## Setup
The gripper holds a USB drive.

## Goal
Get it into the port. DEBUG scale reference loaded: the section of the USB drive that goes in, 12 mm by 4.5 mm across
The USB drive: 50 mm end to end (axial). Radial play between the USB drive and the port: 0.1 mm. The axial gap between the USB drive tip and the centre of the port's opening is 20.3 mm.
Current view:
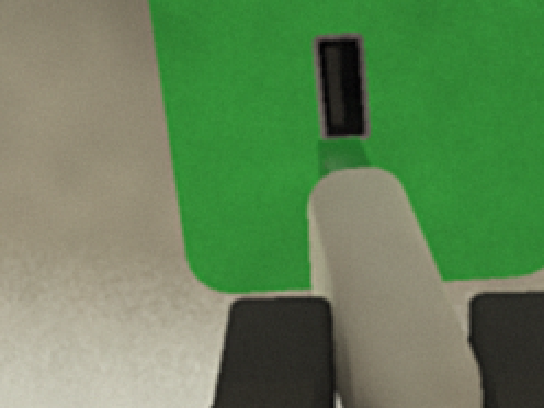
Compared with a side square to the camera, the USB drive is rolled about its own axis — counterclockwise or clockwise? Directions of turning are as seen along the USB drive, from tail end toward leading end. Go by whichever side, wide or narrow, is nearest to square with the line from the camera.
clockwise

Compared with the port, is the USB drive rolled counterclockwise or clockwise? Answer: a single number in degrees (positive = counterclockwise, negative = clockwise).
-2

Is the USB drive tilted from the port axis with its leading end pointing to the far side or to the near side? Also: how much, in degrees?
far side, 1°

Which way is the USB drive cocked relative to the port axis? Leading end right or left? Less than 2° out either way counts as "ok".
left

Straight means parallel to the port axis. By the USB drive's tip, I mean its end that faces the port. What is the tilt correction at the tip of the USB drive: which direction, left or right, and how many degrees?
Right, 9°

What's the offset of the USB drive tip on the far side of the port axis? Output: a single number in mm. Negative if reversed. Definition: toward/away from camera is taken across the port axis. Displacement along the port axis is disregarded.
3.3

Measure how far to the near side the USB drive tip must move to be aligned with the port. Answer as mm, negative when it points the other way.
3.3
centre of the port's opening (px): (342, 88)
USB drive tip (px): (340, 190)
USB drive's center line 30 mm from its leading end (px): (388, 338)
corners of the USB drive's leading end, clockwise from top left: (316, 139), (360, 135), (363, 239), (321, 243)
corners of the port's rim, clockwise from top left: (317, 40), (358, 37), (365, 135), (326, 137)
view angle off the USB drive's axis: 26°
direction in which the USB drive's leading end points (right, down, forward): [-0.16, -0.44, 0.89]
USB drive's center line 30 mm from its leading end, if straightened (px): (333, 343)
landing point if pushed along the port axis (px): (343, 115)
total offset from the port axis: 3.4 mm
